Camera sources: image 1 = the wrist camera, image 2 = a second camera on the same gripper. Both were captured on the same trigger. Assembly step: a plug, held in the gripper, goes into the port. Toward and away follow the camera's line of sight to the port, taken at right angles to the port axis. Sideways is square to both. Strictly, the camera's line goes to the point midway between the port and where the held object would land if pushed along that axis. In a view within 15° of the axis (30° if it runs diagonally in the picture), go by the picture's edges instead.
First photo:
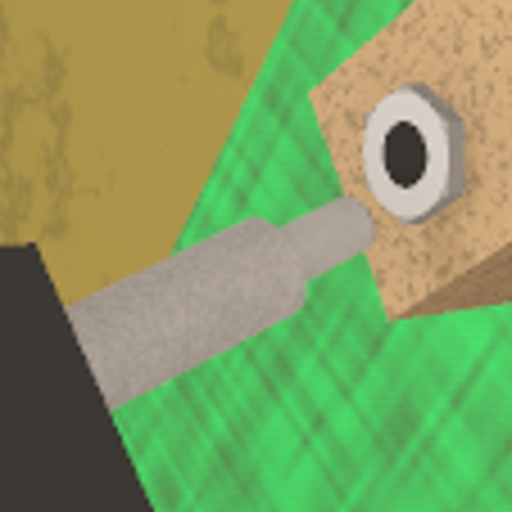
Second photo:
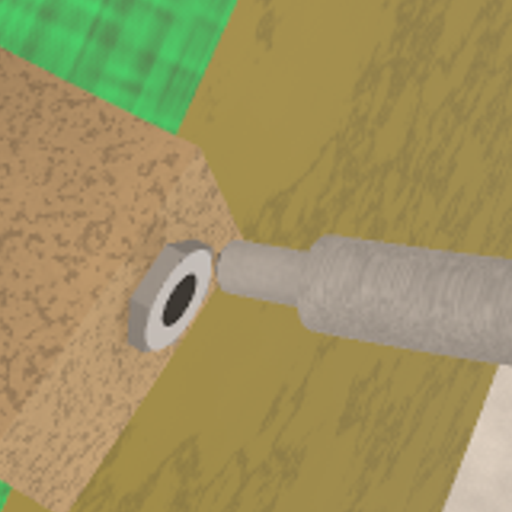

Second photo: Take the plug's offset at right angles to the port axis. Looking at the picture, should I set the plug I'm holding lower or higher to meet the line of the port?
lower
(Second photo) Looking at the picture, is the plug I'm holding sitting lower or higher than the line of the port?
higher
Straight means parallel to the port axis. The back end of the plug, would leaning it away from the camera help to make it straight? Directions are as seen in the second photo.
Yes
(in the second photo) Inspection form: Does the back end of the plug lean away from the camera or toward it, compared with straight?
The back end leans 13° toward the camera.
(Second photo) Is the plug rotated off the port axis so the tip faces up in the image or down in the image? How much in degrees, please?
Down, 13 deg
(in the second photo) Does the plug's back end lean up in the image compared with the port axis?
Yes
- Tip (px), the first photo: (360, 219)
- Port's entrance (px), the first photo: (405, 154)
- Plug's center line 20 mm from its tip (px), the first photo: (191, 306)
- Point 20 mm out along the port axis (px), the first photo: (232, 167)
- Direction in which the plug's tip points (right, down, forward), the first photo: [0.83, -0.35, 0.44]
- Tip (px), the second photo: (225, 265)
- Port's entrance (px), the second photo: (179, 300)
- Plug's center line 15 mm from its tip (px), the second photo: (359, 289)
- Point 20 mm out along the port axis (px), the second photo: (350, 386)
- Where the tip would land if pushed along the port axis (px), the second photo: (194, 249)
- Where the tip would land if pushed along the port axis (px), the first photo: (391, 216)
